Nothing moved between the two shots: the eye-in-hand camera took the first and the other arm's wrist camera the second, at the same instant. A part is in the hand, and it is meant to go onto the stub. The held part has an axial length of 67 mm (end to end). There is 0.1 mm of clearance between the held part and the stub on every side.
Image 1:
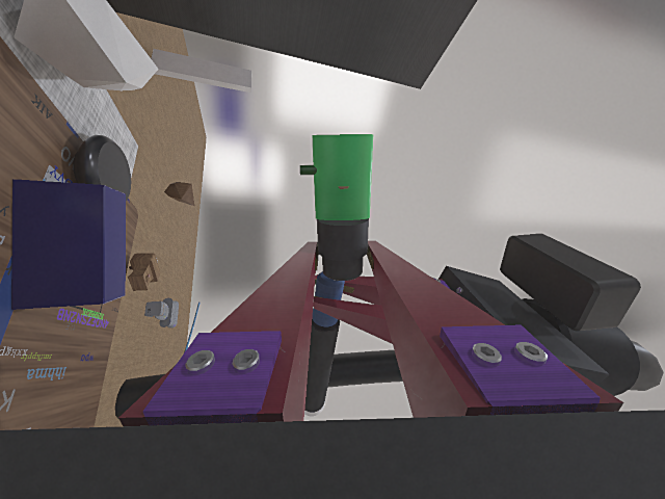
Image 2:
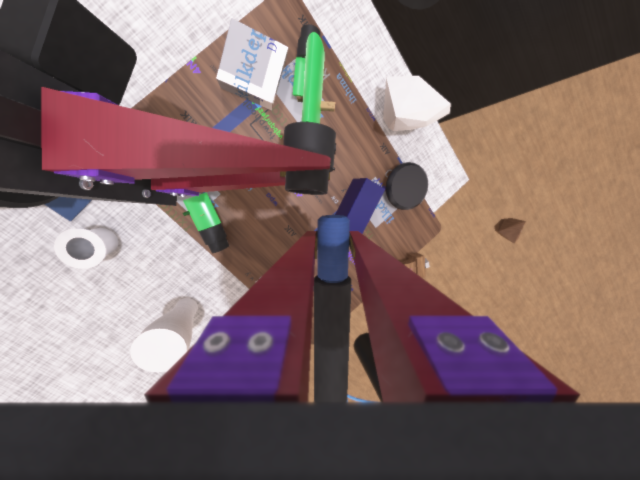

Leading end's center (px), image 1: [342, 270]
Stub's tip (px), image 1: [331, 275]
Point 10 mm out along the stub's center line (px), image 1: [333, 261]
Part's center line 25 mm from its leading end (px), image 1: [342, 226]
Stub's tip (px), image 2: [333, 216]
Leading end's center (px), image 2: [306, 192]
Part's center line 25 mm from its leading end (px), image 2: [309, 141]
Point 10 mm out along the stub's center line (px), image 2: [333, 197]
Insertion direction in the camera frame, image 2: [-0.01, 0.98, 0.21]
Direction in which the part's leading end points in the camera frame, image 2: [-0.07, 1.00, 0.06]
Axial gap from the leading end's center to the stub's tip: 12.8 mm
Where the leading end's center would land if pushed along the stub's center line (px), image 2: [306, 217]
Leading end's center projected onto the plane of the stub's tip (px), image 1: [339, 290]

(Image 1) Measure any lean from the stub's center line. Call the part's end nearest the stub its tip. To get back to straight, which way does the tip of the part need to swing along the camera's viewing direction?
Away from the camera

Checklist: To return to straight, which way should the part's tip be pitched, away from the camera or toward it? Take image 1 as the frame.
The tip should be pitched 3° away from the camera.

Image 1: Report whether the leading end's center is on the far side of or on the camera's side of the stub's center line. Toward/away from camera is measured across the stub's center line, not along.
Camera's side

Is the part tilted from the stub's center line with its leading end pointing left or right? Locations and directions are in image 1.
Right

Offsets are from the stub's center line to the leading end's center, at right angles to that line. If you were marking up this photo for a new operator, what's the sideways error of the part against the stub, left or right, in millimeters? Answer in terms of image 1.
Right, 5.9 mm

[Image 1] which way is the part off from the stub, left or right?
right
